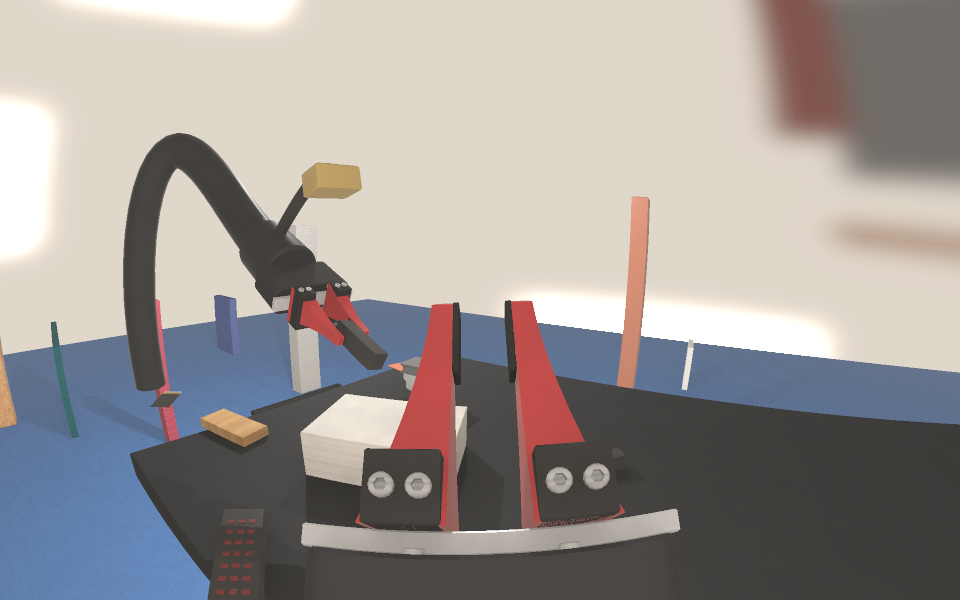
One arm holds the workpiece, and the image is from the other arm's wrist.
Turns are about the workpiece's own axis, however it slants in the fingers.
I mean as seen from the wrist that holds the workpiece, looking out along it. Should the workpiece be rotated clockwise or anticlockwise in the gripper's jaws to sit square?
clockwise
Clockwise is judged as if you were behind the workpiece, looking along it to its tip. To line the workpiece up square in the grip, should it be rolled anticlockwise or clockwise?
clockwise
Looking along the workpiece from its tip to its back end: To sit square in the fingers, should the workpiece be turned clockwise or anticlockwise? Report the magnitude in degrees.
anticlockwise, 14°
